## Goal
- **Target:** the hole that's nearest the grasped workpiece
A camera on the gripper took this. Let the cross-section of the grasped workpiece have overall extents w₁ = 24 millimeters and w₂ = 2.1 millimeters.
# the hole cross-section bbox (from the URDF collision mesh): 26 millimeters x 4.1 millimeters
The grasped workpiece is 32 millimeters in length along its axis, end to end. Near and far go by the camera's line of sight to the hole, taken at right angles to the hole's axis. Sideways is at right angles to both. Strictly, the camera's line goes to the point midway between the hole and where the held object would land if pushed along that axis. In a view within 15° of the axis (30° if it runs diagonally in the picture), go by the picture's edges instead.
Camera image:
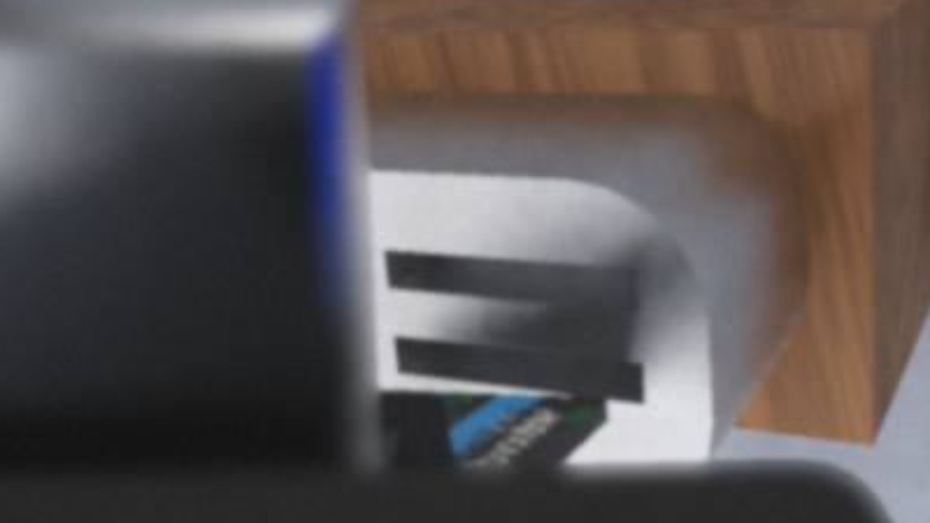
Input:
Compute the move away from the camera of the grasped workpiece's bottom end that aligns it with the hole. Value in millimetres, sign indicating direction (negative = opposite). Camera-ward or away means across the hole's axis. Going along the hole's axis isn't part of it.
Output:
-2

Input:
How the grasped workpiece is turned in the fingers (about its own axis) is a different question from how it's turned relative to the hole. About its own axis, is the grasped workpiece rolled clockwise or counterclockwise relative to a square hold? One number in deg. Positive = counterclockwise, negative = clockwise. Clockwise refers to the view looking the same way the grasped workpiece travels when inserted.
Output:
+8

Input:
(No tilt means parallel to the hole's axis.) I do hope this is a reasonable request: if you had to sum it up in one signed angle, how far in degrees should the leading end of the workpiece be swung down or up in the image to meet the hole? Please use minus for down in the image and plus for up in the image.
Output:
+4°

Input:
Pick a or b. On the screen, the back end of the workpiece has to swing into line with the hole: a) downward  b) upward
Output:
a

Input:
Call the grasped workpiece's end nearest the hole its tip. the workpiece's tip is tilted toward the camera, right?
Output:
no

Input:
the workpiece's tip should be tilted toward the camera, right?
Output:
yes

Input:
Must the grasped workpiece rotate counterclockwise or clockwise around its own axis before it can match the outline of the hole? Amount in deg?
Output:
4° clockwise

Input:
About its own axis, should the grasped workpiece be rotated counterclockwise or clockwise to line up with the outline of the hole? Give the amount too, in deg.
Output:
4° clockwise
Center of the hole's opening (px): [513, 368]
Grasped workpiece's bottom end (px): [486, 403]
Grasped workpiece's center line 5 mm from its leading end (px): [462, 420]
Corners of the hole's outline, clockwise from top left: [393, 335], [643, 363], [645, 405], [397, 373]
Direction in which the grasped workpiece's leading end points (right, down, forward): [0.42, -0.15, 0.90]
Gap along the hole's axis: 3 mm
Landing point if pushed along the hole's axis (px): [502, 388]
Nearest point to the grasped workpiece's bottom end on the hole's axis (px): [497, 383]
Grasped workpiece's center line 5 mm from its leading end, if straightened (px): [461, 426]
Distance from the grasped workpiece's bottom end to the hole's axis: 3 mm
